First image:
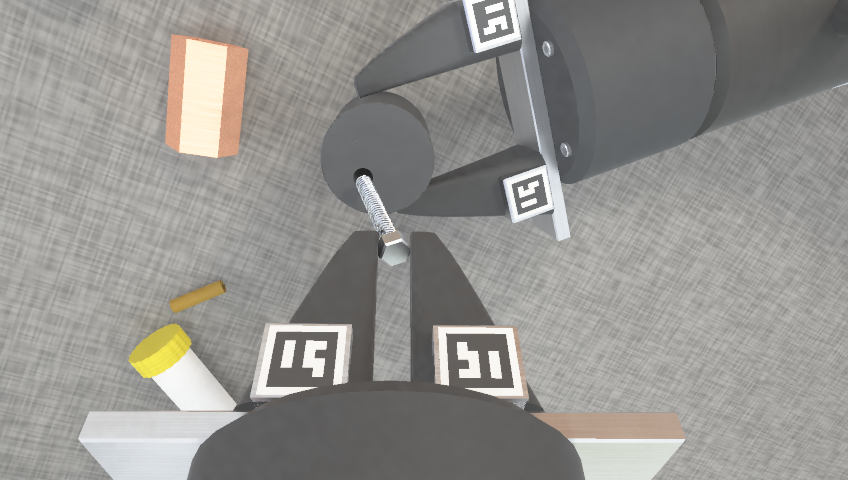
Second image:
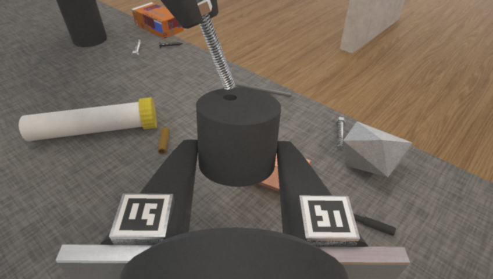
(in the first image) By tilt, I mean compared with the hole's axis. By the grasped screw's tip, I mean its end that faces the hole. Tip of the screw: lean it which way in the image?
Right
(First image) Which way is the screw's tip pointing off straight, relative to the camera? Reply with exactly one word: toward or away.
toward
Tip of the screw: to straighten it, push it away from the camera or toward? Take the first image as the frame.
Away
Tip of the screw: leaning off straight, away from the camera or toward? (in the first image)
Toward
